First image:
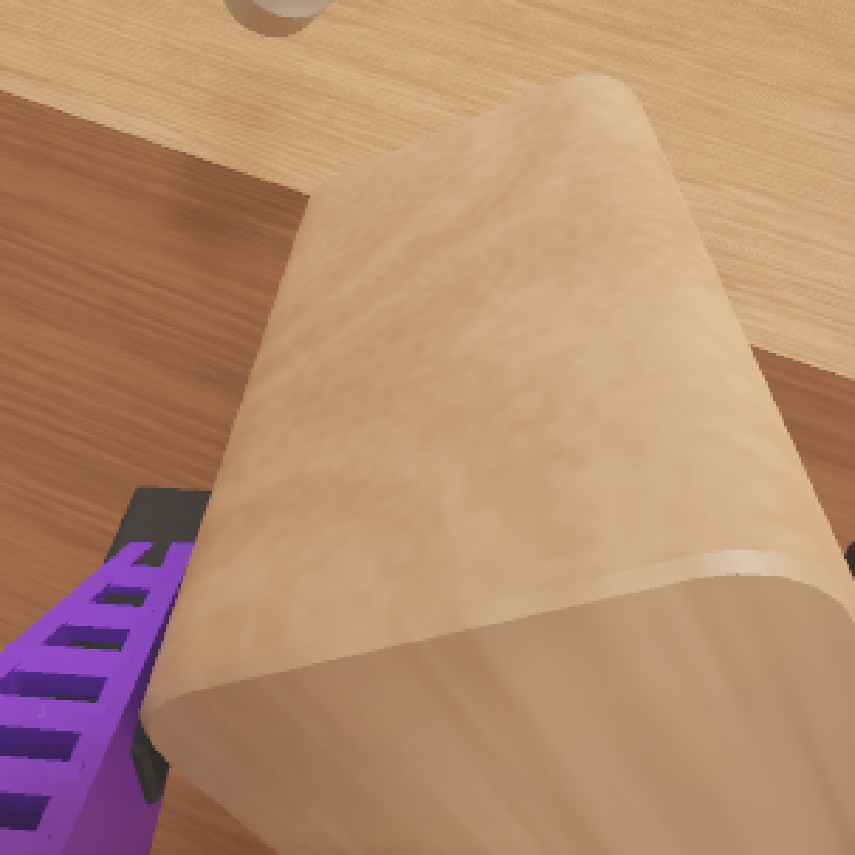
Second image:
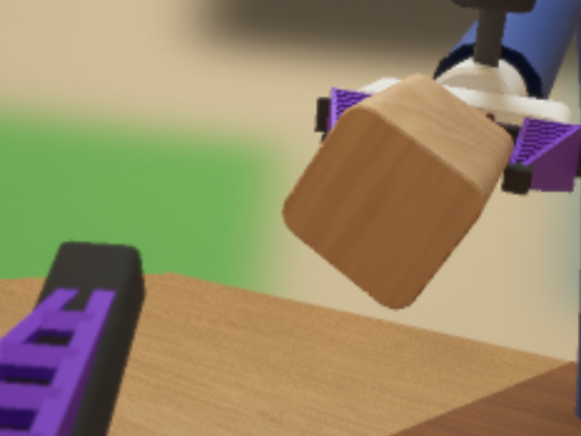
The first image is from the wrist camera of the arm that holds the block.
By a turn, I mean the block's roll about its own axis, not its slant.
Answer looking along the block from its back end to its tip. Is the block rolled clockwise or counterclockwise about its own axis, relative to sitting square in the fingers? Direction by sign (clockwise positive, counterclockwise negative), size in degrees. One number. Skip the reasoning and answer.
-28

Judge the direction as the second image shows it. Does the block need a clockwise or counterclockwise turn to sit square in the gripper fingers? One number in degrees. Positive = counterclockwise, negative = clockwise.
28
